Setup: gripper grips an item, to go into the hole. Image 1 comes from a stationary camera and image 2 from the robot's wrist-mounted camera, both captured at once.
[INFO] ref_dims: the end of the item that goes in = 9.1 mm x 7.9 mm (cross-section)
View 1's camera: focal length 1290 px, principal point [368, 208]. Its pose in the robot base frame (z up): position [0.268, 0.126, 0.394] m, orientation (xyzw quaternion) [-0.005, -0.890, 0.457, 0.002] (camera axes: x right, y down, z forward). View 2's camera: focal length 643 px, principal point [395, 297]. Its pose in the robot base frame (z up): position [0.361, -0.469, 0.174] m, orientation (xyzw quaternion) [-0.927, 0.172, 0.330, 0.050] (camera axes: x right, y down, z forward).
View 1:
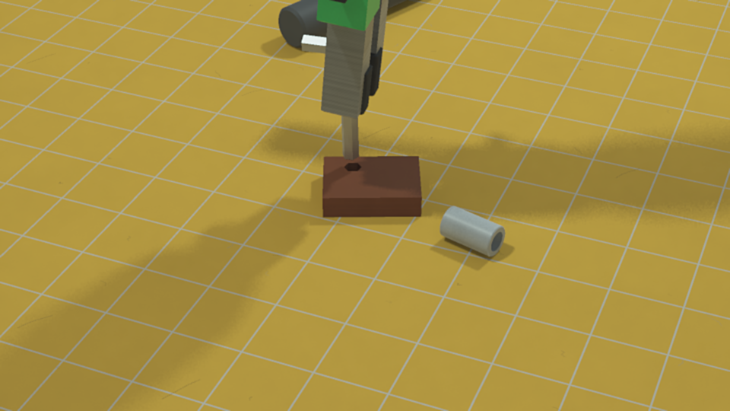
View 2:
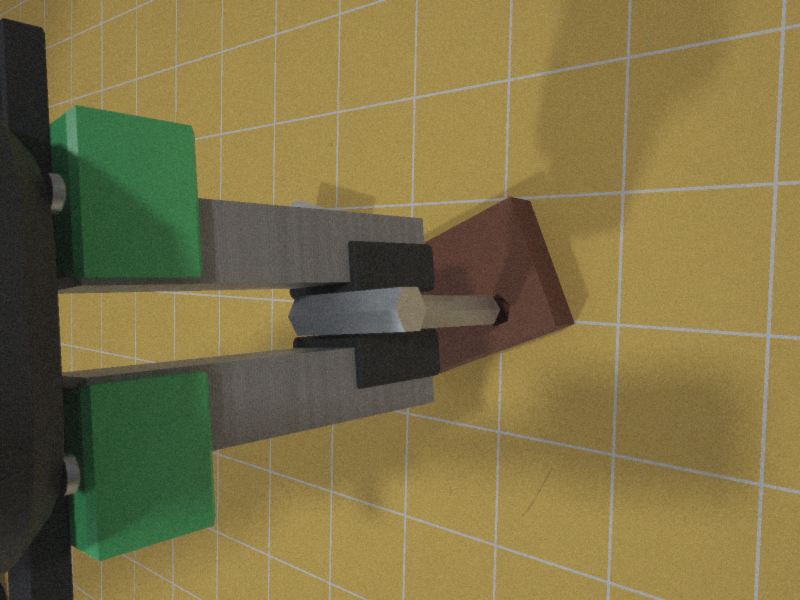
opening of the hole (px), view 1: [352, 167]
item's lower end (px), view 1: [350, 156]
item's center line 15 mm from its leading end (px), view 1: [350, 132]
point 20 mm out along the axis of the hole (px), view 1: [352, 135]
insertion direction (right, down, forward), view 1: [0.00, 0.81, 0.58]
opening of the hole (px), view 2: [496, 310]
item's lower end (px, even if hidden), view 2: [486, 310]
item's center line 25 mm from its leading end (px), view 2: [435, 311]
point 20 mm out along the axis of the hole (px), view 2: [457, 313]
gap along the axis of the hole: 6.8 mm
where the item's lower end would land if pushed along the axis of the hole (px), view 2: [499, 309]
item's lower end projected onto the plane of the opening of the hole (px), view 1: [351, 167]
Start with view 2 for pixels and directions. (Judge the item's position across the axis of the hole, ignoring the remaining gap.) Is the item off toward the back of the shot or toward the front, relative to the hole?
Toward the front
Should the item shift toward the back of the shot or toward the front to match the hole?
Toward the back
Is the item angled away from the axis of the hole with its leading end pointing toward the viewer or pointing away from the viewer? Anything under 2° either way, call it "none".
none
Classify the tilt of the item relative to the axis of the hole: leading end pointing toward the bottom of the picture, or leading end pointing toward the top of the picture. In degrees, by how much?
1° down
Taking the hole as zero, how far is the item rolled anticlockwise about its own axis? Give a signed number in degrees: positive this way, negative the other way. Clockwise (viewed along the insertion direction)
-17
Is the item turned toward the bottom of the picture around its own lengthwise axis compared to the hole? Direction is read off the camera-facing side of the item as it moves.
yes
